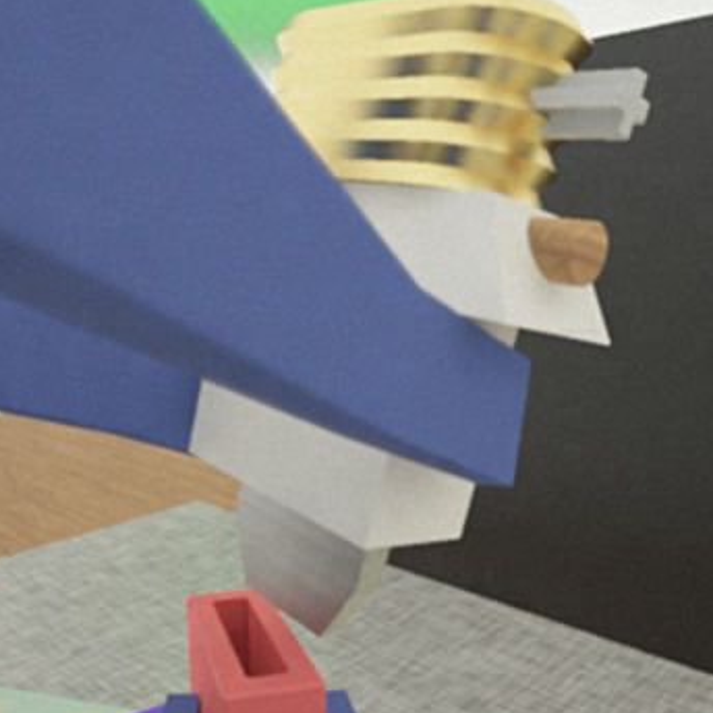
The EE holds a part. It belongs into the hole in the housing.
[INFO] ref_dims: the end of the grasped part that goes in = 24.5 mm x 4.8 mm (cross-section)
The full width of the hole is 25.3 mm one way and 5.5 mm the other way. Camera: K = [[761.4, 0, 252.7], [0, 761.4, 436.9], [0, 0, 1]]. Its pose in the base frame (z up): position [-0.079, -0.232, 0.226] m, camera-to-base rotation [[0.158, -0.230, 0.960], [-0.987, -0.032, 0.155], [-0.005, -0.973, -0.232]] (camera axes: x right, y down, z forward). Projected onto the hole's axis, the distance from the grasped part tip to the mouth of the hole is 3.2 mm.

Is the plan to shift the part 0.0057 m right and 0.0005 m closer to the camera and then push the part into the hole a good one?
Not yet. That move goes the wrong way. Swing the part's tail end 13 degrees left and 3 degrees farther from the camera, pivoting on its tip. Twist it 27 degrees clockwise, as seen from its tail end. Move the part 0.0057 m left and 0.0005 m closer to the camera. Then push it straight in.

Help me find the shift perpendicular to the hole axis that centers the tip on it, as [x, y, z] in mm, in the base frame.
[-1.4, 5.6, -0.1]

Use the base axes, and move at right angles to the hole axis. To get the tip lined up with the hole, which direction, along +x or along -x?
-x

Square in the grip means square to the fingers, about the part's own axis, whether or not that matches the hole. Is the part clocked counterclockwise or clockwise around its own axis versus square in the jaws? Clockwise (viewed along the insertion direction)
Counterclockwise

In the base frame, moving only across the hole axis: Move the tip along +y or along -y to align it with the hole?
+y

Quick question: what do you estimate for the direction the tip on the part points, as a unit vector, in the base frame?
[-0.05, 0.20, -0.98]

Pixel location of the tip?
[287, 608]

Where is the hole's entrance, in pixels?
[246, 632]

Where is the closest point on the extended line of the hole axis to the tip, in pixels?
[245, 610]

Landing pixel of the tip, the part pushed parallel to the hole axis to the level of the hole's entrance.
[288, 630]
